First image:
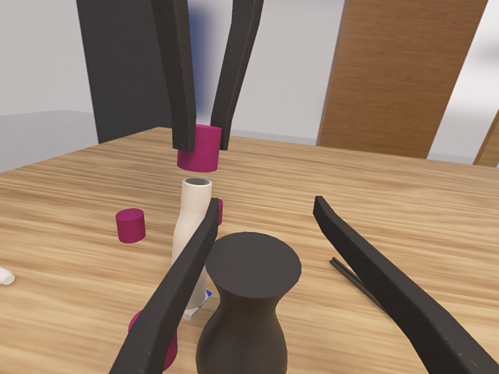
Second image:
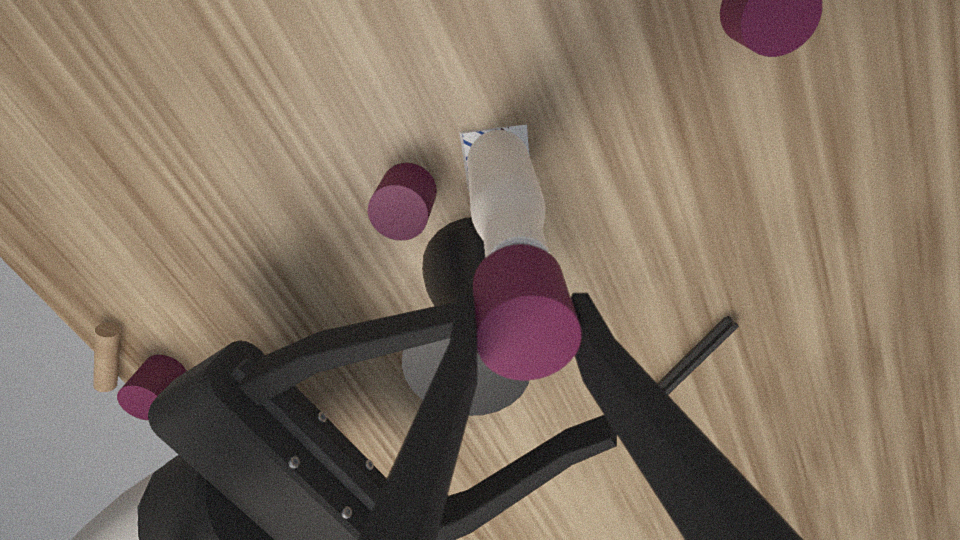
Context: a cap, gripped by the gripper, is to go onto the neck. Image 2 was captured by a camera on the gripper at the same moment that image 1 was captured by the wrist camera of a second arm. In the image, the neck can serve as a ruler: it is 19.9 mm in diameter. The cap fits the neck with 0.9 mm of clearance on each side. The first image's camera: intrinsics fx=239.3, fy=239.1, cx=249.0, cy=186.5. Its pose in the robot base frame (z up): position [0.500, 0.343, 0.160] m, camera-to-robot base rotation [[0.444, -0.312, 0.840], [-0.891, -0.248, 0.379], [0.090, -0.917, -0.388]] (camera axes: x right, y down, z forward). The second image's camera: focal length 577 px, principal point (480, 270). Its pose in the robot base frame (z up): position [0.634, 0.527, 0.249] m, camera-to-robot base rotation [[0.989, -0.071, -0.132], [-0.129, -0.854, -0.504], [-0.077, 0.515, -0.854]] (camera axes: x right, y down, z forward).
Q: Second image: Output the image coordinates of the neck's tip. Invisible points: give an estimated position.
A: (519, 265)

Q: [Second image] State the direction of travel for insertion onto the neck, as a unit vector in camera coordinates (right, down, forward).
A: [-0.04, -0.50, 0.86]

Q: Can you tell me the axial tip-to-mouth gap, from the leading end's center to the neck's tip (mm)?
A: 10 mm

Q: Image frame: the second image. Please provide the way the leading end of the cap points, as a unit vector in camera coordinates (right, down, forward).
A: [-0.04, -0.50, 0.86]

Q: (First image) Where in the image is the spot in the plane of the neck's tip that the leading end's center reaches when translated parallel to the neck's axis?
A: (196, 181)

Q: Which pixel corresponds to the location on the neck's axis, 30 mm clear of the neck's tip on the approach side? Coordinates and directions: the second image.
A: (530, 323)

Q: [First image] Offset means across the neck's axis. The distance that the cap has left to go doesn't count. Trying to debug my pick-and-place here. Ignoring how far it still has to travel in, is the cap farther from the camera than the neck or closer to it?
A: Closer

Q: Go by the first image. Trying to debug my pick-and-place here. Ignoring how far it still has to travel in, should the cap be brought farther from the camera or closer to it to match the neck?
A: Farther

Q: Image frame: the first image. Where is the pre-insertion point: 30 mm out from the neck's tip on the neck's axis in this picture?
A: (201, 137)

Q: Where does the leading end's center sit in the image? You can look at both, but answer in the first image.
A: (197, 167)

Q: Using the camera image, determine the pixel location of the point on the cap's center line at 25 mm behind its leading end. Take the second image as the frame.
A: (527, 335)

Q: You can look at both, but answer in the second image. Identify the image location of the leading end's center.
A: (518, 283)

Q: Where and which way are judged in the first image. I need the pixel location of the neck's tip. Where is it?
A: (197, 181)

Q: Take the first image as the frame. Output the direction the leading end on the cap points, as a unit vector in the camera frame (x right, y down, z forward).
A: [-0.14, 0.95, 0.29]

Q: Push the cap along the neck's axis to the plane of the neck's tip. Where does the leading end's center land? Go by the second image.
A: (514, 266)

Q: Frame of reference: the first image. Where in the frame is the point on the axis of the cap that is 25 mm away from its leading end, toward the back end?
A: (200, 128)

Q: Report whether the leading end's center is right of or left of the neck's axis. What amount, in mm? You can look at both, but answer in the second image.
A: Left, 1 mm

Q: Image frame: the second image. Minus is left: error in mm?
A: -1 mm
